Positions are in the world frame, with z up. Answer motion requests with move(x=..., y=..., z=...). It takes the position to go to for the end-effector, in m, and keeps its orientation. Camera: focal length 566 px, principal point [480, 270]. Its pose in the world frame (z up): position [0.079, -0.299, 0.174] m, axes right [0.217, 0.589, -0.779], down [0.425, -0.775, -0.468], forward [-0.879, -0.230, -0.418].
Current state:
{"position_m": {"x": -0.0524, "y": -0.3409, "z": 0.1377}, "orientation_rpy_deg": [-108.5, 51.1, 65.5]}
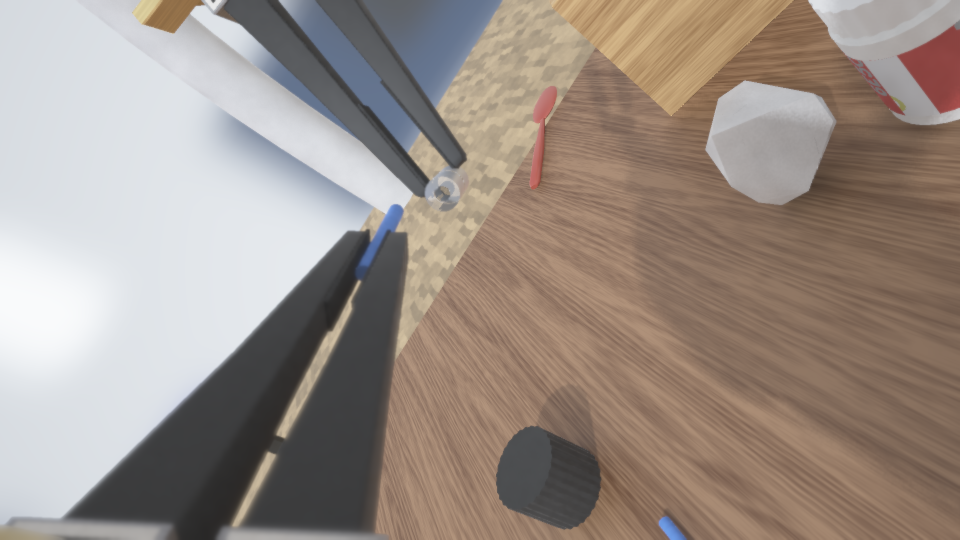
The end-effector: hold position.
move(x=-0.0524, y=-0.3409, z=0.1377)
